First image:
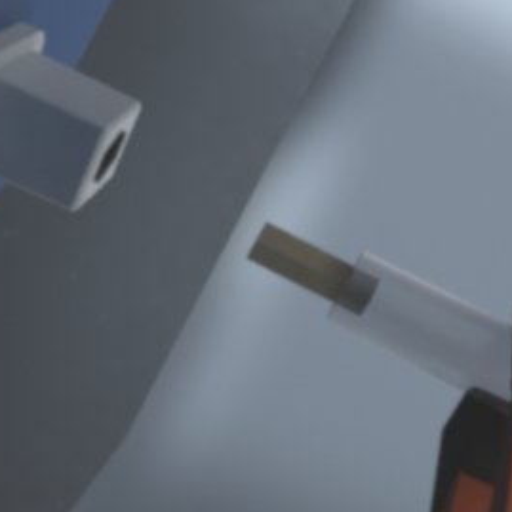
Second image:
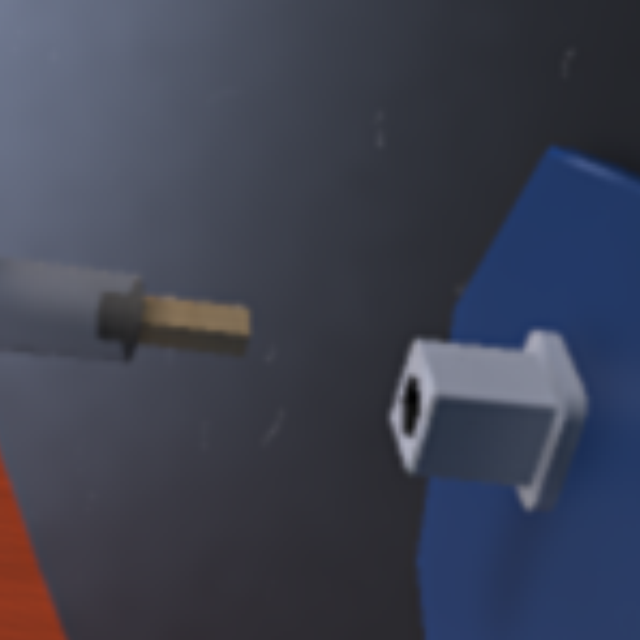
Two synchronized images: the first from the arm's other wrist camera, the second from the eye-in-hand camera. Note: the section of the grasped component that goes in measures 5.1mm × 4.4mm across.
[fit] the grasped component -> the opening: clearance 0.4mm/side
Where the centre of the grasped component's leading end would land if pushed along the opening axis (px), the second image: [412, 349]
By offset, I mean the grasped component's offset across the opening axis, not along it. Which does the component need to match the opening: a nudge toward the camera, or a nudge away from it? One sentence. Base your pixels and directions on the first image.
It needs a nudge toward the camera.
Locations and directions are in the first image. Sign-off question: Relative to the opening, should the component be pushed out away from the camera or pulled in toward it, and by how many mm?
In toward the camera, 5 mm
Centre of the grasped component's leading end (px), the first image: [256, 239]
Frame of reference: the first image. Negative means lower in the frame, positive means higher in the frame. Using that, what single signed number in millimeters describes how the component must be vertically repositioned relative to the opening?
+1 mm
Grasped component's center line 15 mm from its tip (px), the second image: [87, 313]
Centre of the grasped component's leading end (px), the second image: [243, 331]
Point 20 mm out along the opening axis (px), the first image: [295, 243]
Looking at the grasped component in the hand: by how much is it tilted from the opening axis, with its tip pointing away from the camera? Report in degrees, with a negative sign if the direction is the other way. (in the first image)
0
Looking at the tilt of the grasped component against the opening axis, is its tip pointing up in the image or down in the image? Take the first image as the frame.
Up
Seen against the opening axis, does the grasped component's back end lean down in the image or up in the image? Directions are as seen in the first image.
Down
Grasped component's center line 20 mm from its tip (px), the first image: [421, 323]
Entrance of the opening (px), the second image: [410, 406]
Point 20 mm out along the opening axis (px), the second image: [200, 384]
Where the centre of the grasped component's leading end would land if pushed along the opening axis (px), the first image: [112, 172]
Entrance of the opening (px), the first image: [109, 156]
